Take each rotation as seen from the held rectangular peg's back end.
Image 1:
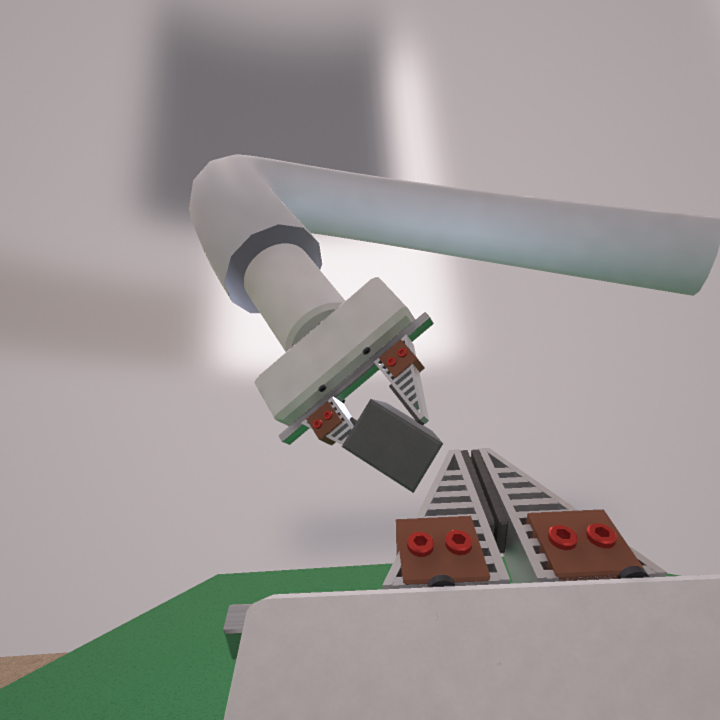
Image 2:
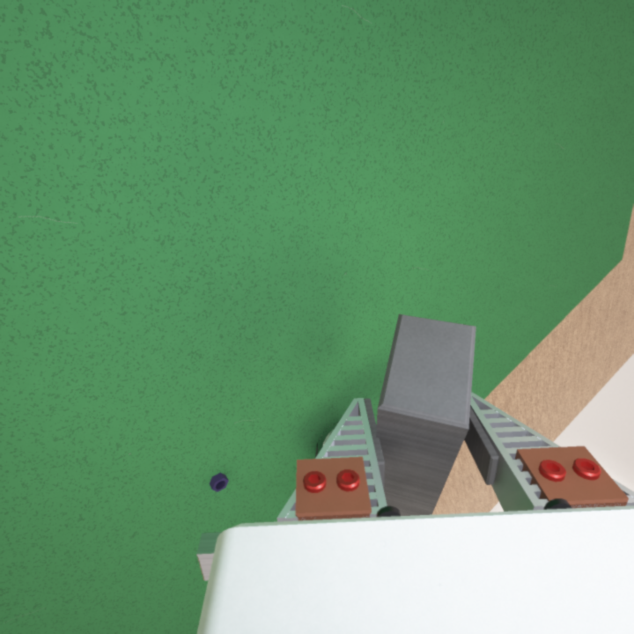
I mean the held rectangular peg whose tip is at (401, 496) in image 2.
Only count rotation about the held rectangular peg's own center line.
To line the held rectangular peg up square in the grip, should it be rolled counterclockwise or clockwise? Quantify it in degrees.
counterclockwise, 19 degrees
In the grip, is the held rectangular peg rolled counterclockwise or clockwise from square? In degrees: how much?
clockwise, 19 degrees
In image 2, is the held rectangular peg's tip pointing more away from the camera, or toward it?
away
